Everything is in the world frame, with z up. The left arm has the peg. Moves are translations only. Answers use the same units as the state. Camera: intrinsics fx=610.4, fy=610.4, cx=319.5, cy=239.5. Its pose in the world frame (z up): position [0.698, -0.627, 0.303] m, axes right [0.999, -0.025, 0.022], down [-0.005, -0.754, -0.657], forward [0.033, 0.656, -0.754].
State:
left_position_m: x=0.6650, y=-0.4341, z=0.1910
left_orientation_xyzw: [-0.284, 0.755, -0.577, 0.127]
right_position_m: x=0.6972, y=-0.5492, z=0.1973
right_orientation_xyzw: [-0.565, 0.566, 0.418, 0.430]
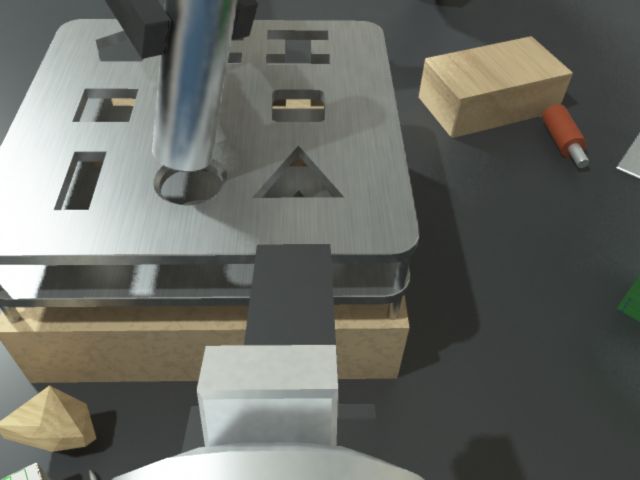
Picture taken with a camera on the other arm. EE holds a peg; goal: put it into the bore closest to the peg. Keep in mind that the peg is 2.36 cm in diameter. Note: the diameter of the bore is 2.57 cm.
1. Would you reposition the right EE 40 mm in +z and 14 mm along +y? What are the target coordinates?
x=0.6972, y=-0.5352, z=0.2373
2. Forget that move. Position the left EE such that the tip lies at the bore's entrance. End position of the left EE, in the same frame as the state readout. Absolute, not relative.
x=0.6675, y=-0.4376, z=0.1825
